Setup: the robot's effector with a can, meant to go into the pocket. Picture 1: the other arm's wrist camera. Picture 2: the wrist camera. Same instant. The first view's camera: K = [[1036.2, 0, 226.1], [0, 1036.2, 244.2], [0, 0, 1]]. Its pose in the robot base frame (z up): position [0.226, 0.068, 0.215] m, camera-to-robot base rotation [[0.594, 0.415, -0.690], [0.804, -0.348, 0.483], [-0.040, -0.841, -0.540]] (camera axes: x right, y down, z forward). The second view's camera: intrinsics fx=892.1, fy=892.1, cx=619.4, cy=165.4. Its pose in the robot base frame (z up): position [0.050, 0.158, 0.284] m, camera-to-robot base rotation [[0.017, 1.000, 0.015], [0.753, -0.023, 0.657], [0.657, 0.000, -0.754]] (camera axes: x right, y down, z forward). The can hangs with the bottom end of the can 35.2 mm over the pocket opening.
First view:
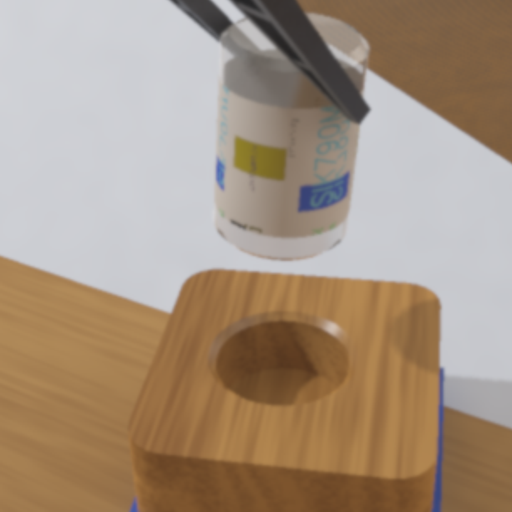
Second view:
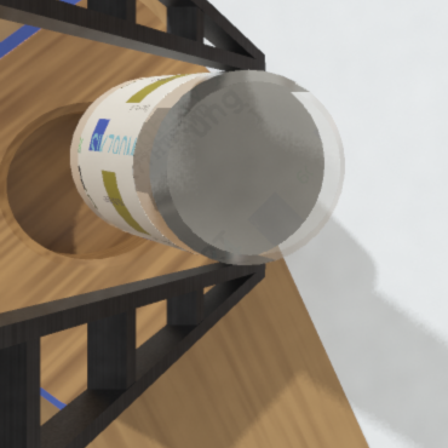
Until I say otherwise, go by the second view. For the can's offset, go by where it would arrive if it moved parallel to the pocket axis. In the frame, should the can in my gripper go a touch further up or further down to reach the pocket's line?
down

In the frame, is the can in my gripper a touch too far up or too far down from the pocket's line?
up

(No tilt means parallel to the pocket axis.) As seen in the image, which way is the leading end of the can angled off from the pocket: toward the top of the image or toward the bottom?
top

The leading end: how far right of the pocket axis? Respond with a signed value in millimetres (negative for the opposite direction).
4.8

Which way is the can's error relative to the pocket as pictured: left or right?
Right

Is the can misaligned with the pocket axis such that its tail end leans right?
yes

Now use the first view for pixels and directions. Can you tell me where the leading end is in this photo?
(279, 228)

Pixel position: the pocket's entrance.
(282, 355)

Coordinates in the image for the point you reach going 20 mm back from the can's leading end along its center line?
(285, 159)

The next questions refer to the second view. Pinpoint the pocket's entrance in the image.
(97, 185)

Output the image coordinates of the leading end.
(158, 156)

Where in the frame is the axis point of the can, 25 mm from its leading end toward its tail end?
(201, 161)

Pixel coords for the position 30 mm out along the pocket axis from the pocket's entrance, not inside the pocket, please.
(127, 187)

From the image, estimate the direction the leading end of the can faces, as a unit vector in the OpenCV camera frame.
[-0.70, -0.05, 0.71]

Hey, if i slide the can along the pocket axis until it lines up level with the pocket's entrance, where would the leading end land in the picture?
(120, 157)

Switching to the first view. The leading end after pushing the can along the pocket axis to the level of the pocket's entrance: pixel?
(281, 336)
